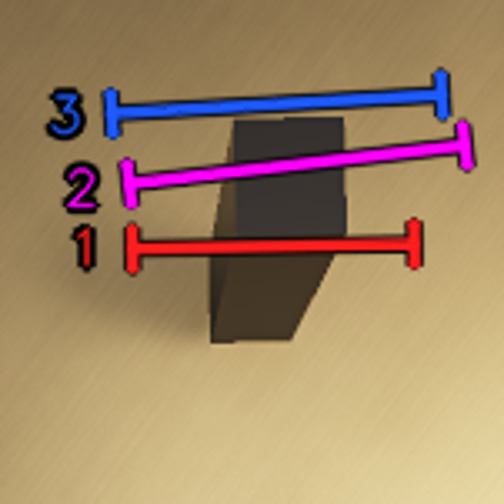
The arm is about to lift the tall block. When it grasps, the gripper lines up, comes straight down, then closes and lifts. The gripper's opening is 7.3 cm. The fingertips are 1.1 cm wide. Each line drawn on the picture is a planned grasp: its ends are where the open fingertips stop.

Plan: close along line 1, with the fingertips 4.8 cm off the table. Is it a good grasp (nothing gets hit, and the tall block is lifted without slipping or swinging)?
Yes
